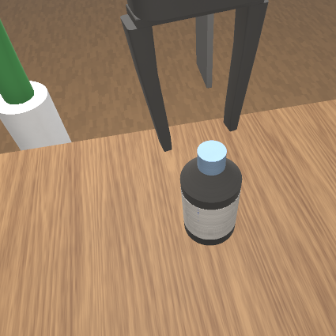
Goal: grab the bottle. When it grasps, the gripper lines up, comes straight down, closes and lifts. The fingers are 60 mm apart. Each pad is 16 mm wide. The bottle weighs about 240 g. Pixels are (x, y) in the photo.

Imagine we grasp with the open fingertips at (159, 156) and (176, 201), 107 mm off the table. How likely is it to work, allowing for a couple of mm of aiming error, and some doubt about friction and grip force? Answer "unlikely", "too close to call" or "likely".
unlikely
